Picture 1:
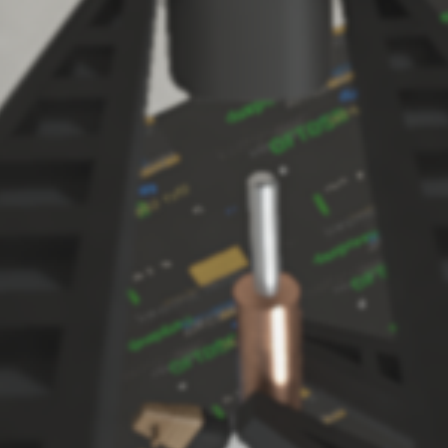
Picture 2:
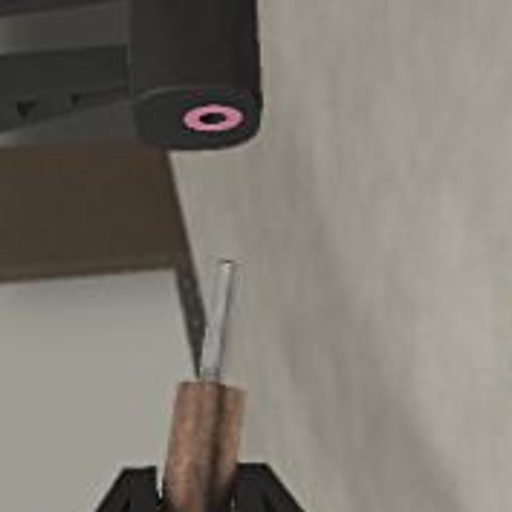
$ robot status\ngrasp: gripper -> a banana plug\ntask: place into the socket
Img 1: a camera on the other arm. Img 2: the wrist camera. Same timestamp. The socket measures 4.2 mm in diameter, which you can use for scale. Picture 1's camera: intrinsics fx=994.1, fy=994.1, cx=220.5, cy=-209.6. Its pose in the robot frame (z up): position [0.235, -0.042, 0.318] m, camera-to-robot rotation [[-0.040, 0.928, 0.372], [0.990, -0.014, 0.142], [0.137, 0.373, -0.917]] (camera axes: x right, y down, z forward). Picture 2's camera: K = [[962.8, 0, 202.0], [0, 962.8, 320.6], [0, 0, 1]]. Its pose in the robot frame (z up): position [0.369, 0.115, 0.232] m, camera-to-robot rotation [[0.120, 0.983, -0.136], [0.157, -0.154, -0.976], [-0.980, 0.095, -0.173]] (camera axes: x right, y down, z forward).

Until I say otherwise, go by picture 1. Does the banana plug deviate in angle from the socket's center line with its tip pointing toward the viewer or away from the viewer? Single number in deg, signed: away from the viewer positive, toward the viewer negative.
+10.4
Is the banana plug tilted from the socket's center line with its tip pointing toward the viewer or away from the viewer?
Away
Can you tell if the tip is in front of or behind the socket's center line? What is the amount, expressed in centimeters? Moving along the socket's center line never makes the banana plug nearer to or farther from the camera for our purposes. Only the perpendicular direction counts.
Behind, 0.14 cm
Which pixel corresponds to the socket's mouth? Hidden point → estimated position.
(259, 53)
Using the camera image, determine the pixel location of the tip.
(262, 177)
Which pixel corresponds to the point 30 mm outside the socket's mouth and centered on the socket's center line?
(264, 228)
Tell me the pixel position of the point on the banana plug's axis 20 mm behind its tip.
(267, 302)
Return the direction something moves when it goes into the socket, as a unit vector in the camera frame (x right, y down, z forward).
[-0.04, -0.95, -0.29]
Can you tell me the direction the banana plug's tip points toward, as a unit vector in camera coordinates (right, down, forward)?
[-0.04, -0.99, -0.12]
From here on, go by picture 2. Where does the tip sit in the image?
(229, 263)
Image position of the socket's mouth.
(213, 118)
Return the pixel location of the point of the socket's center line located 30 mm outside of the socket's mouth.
(222, 318)
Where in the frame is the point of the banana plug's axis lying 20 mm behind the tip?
(209, 402)
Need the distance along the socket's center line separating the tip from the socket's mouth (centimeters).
2.20 cm
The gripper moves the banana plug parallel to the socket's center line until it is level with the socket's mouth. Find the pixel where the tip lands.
(222, 118)
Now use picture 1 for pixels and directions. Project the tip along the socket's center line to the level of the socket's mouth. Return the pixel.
(258, 47)
